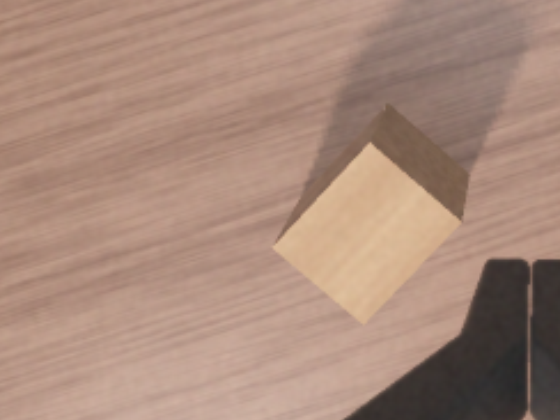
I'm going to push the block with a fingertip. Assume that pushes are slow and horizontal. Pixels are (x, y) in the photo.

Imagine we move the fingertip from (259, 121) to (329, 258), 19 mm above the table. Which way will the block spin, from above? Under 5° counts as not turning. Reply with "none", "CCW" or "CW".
CCW
